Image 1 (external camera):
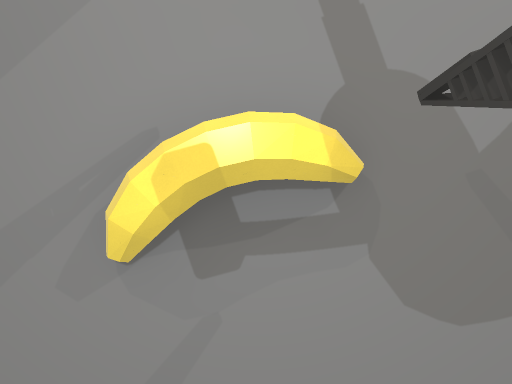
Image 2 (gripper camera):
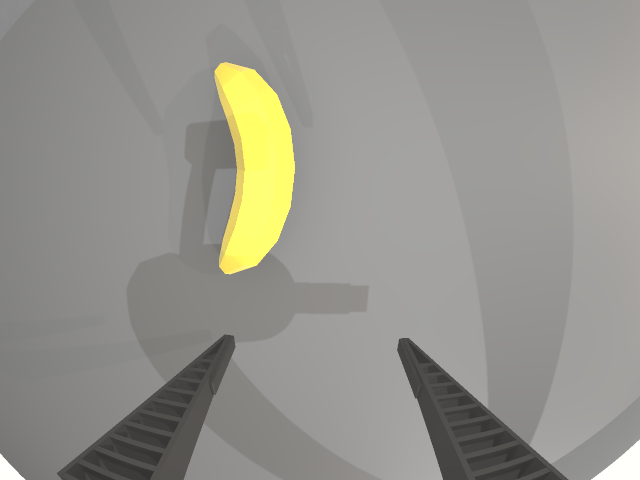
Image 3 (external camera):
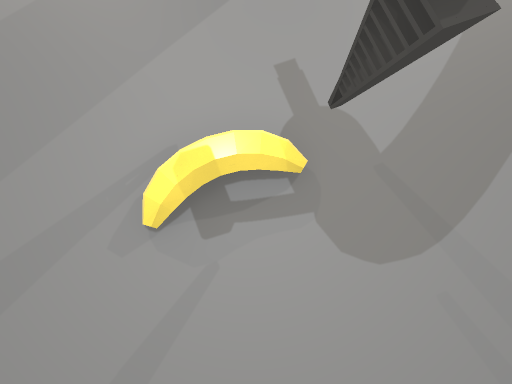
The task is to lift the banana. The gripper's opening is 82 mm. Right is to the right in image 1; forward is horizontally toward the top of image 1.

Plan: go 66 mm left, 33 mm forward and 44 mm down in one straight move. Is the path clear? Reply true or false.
true
